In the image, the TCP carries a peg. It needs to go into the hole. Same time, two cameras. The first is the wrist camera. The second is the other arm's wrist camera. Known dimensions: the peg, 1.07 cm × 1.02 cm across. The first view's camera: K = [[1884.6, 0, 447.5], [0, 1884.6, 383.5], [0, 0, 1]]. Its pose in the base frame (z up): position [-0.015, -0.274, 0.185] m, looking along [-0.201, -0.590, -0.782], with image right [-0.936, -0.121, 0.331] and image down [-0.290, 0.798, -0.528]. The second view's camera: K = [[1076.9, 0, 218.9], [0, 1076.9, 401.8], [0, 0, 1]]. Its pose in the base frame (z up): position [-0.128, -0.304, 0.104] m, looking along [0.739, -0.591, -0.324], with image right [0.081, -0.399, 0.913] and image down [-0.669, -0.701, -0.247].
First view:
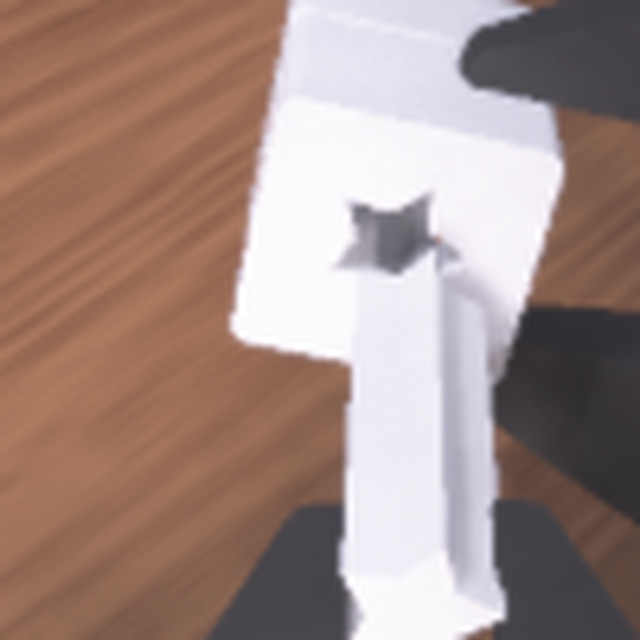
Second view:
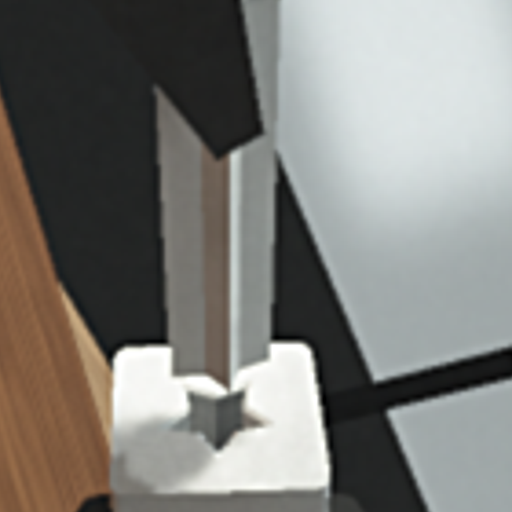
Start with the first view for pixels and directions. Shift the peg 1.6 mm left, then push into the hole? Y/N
No. Turn the peg 13° clockwise, as seen from its tail end. Then make that move, and push it straight in.
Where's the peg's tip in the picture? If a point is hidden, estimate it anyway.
[413, 307]
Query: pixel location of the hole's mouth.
[394, 249]
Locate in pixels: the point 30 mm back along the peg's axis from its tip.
[415, 527]
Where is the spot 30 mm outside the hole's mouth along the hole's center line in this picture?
[392, 446]
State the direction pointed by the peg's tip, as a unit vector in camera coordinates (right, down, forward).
[-0.02, -0.53, 0.85]
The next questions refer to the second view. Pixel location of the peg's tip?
[216, 359]
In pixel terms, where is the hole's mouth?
[216, 413]
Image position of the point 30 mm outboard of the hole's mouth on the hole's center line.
[213, 178]
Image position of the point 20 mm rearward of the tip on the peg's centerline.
[214, 193]
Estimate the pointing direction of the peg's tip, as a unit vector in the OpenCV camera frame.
[0.01, 0.74, 0.67]
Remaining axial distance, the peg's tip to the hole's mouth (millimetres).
9.3 mm
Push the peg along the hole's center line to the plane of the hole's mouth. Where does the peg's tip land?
[217, 423]
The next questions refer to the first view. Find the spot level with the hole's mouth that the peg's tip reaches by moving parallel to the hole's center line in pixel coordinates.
[413, 253]
